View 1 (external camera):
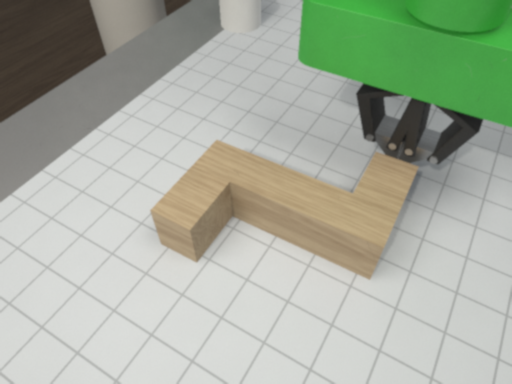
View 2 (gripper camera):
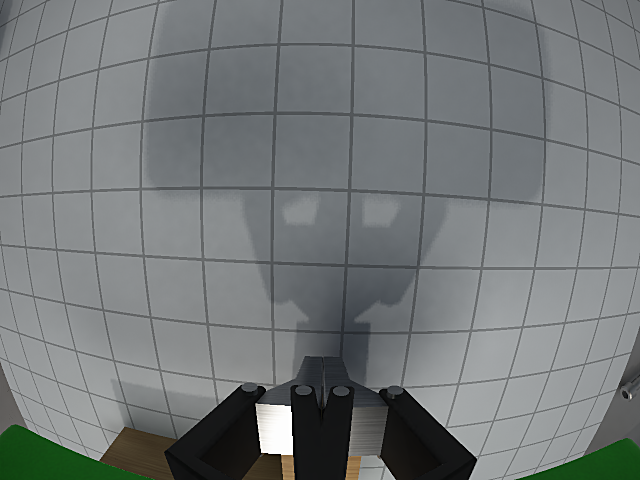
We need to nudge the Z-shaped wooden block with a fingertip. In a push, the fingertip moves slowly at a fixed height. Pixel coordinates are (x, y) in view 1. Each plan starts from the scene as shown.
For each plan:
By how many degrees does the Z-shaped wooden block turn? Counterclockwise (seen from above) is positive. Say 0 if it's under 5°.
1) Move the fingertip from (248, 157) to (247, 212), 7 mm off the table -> 29
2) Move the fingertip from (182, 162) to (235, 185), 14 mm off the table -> 0
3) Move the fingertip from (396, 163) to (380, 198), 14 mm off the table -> -11
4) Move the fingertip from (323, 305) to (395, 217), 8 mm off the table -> 36
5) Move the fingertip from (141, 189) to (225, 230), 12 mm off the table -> 15
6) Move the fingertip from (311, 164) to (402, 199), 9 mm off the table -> -19
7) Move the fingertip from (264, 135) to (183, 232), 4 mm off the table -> 44
